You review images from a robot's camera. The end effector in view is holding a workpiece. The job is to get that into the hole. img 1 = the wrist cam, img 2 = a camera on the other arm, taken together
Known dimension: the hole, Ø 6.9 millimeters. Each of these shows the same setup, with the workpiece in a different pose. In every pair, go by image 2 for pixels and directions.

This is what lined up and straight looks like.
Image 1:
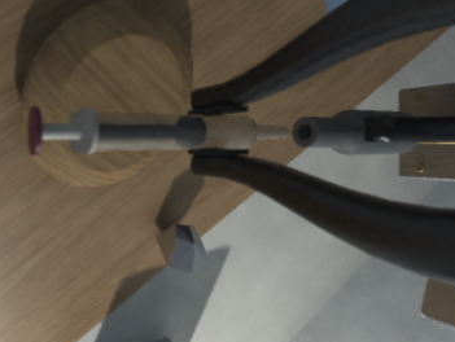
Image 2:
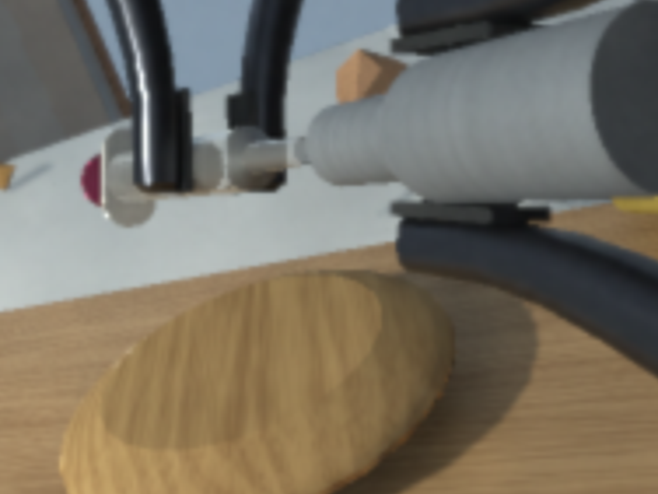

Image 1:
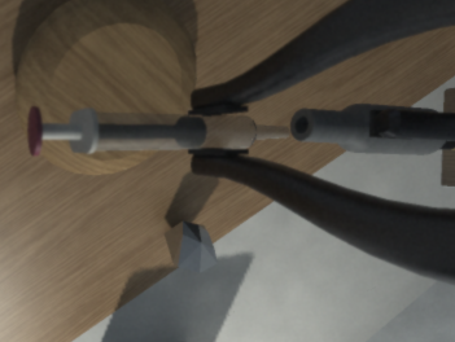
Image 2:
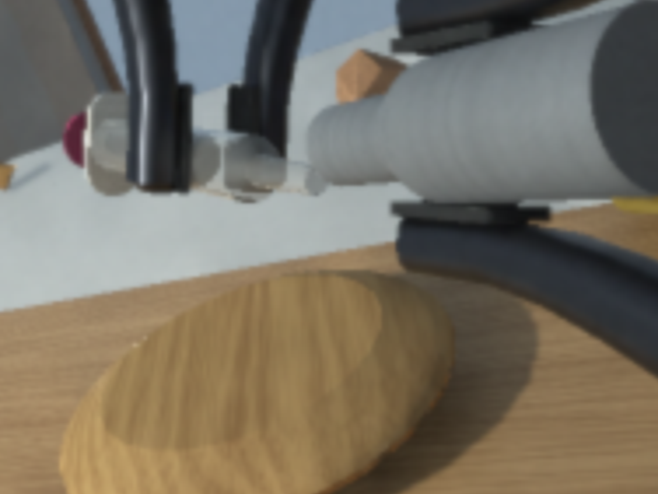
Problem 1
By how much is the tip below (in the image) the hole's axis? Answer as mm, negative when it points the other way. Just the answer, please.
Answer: 5.1
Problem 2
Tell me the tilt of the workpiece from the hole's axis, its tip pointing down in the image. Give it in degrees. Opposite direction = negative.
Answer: 9
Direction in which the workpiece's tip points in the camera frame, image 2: [0.43, 0.08, -0.90]

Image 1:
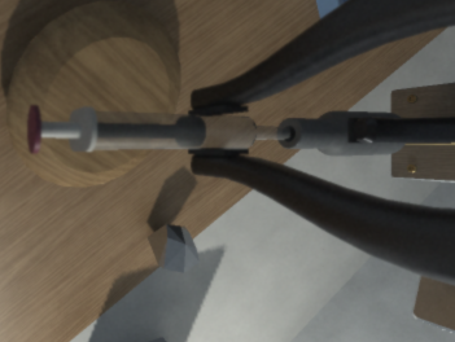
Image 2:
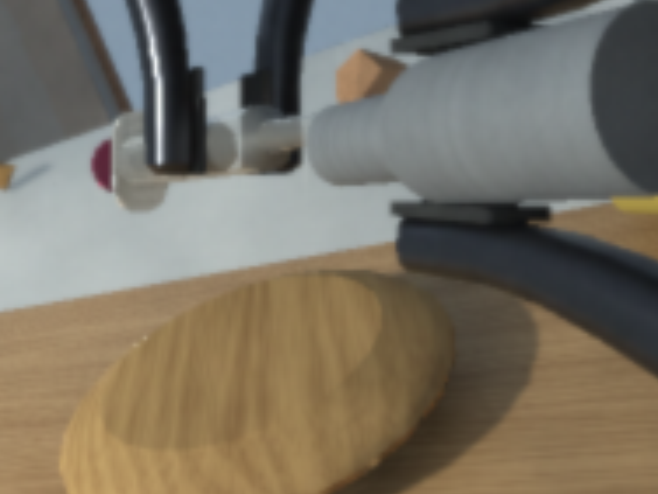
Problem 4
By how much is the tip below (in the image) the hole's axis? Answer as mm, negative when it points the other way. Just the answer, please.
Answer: -3.3
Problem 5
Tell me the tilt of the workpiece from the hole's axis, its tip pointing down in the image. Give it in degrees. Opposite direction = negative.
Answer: 0
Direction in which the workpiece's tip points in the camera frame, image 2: [0.38, -0.07, -0.92]

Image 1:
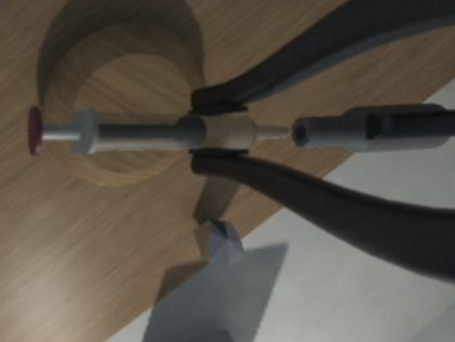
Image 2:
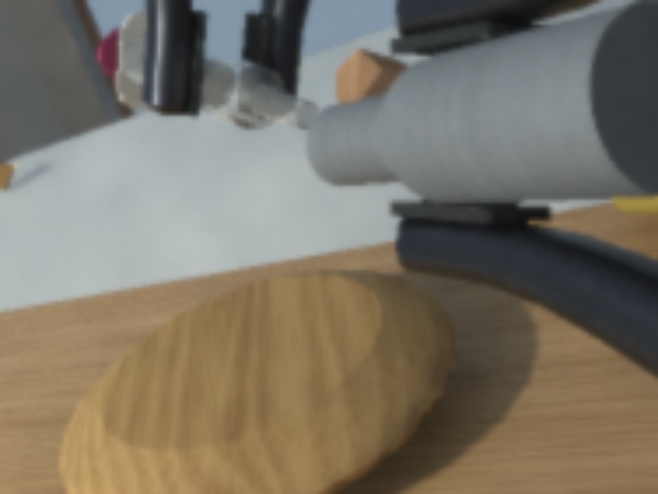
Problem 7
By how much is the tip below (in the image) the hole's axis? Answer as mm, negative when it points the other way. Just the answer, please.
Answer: -5.8
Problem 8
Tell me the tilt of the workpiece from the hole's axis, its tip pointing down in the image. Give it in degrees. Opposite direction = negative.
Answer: 15
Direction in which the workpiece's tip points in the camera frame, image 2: [0.34, 0.20, -0.92]

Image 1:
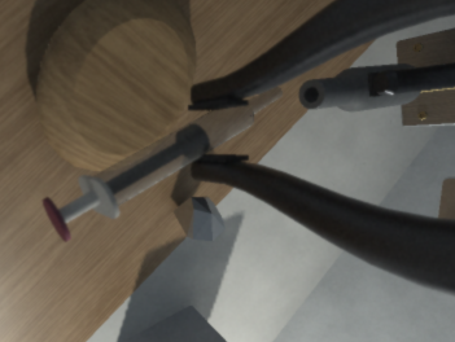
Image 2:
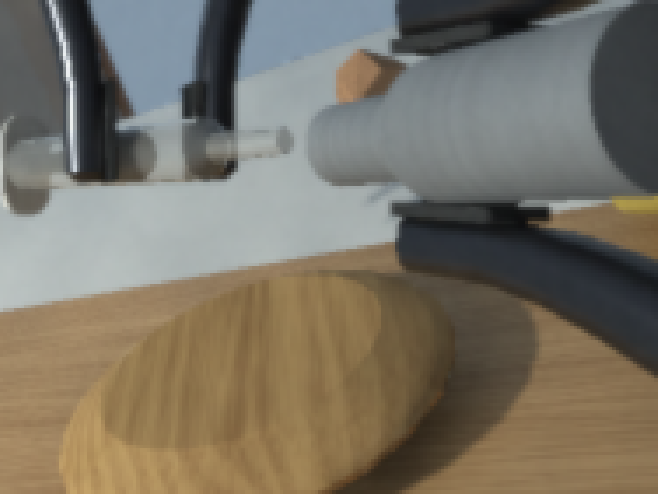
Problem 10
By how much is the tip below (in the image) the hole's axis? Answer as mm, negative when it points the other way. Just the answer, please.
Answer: -2.2
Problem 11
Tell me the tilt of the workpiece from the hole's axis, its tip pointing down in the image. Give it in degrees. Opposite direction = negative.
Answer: 3
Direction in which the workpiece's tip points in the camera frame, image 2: [0.65, -0.05, -0.76]
